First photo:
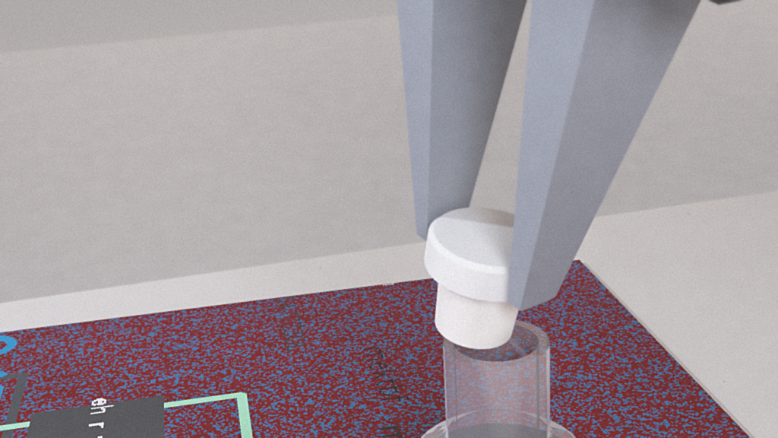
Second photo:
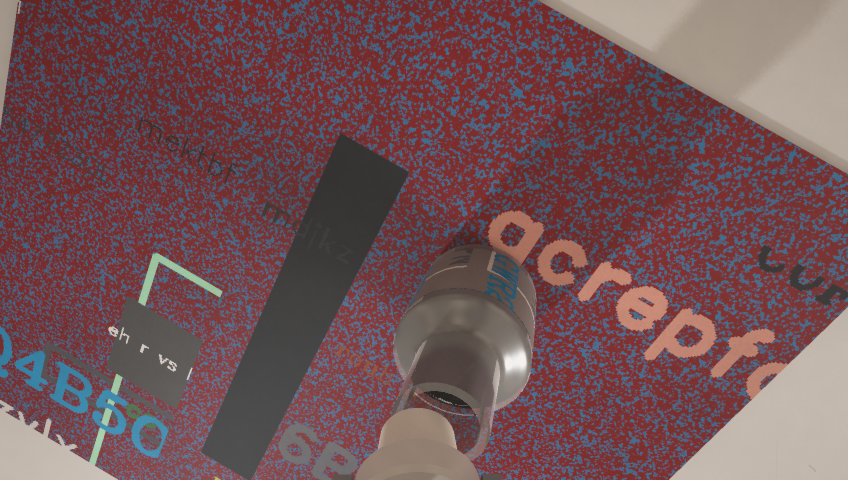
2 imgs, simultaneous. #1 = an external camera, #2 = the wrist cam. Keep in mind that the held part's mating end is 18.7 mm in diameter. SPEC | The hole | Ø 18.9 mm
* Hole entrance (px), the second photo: (440, 425)

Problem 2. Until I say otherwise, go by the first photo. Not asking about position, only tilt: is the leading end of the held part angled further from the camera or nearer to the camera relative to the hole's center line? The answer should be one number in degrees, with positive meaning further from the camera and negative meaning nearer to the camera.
9

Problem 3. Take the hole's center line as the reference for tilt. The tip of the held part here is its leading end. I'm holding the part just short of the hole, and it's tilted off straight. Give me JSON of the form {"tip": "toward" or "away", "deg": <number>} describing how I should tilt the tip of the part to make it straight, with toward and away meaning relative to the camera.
{"tip": "toward", "deg": 9}
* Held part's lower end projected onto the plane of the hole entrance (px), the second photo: (420, 430)

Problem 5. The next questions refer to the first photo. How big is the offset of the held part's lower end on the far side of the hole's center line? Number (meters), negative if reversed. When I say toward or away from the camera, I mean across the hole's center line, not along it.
0.0019

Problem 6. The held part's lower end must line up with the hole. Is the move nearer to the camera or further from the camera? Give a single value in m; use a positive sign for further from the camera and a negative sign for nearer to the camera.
-0.0019

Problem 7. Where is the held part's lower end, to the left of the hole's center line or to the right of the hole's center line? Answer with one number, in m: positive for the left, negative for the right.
0.0049

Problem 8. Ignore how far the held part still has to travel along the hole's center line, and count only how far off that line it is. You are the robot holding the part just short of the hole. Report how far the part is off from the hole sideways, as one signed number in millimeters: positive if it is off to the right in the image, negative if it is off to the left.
-4.9 mm
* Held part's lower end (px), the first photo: (473, 325)
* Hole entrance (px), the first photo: (496, 341)
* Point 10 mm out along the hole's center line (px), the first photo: (495, 300)
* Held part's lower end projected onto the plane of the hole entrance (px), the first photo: (473, 337)
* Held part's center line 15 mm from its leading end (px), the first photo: (483, 268)
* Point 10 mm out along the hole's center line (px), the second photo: (431, 455)
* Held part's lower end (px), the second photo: (417, 439)
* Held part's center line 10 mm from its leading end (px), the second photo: (417, 470)

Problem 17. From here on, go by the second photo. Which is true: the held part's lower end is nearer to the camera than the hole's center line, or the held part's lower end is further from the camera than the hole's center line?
Further

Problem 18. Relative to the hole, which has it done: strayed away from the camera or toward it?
away
